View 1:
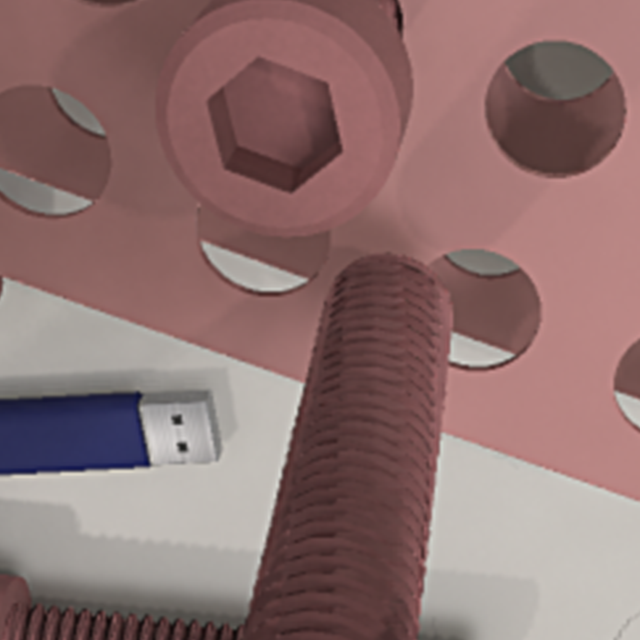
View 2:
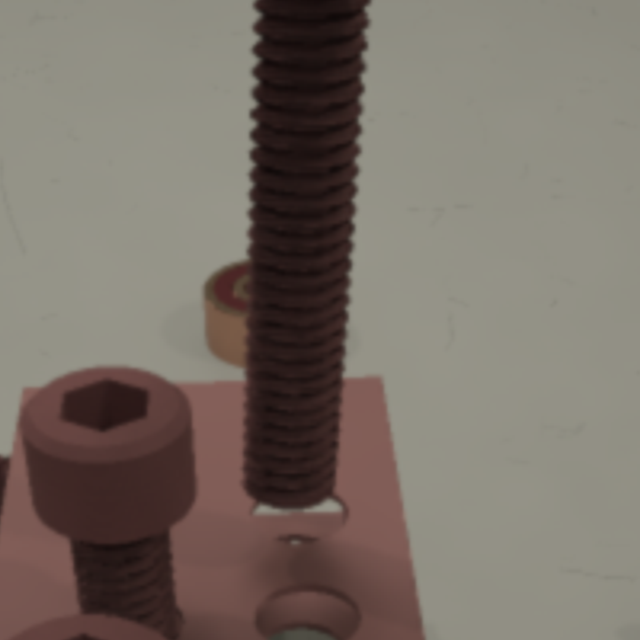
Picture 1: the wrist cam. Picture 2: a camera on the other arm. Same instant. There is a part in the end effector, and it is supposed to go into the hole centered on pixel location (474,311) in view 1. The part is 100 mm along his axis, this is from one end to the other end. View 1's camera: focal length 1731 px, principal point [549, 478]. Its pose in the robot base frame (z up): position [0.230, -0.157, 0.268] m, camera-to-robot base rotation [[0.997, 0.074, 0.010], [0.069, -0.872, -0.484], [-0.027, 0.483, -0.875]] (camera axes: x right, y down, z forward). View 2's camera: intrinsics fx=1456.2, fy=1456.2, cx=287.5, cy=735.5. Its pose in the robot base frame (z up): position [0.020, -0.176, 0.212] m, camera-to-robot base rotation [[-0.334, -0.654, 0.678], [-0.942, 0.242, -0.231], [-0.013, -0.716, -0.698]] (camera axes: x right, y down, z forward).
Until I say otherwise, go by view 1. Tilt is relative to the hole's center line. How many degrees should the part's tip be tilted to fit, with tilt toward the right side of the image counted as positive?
2°
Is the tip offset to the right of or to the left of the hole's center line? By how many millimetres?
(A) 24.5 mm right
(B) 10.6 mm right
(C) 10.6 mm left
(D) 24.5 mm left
C
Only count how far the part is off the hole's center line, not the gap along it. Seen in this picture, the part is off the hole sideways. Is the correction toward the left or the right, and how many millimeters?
Toward the right, 10.6 mm
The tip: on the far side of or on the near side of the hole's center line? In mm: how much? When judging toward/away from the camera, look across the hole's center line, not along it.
Near side, 3.7 mm
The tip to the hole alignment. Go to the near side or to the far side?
Far side
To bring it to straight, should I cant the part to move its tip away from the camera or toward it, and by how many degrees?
Tip away from the camera, 4°
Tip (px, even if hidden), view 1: [389, 308]
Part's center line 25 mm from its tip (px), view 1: [371, 411]
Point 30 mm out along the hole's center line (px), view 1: [457, 413]
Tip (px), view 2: [288, 486]
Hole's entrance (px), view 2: [299, 513]
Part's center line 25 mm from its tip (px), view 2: [295, 347]
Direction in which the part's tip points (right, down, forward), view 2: [-0.04, 0.75, 0.66]
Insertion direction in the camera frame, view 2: [0.01, 0.72, 0.70]
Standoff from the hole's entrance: 13.2 mm
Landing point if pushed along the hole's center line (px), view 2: [289, 550]
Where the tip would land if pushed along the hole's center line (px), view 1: [400, 268]
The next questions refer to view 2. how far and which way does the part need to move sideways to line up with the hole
1.8 mm right
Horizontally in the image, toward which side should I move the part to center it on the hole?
The right.
